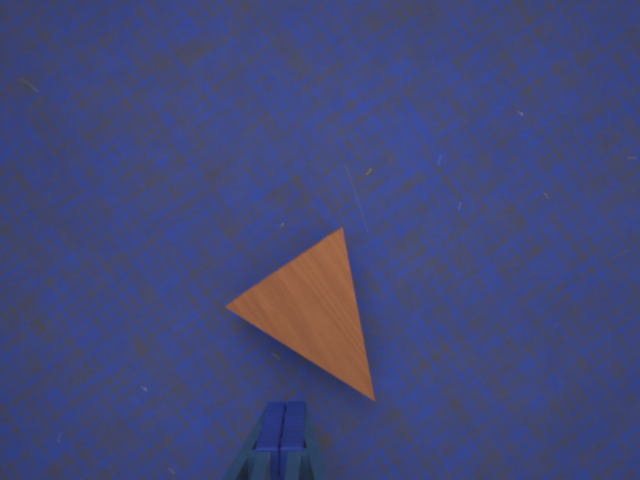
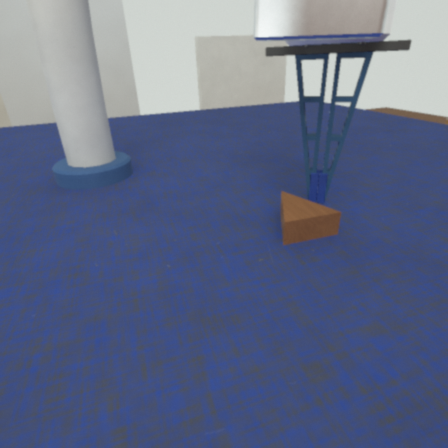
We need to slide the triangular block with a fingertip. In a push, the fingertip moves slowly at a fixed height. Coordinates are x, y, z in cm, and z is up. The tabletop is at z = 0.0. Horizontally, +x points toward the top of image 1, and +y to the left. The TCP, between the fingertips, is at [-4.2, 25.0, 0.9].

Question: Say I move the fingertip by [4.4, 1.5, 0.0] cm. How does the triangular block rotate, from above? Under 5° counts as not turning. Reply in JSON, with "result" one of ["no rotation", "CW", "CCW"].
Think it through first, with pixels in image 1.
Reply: The push goes from [286, 415] to [243, 292].
In image 1, it goes mostly up.
The center of mass is at [314, 305].
The push's line passes left of the center of mass.
Pushing up, left of the center of mass, turns it clockwise.
Answer: {"result": "CW"}

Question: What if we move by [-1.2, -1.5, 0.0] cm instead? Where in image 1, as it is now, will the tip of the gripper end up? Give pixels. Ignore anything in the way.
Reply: [327, 447]

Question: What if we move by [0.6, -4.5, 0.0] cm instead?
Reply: [411, 397]

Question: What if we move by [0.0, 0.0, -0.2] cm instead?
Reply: [287, 411]
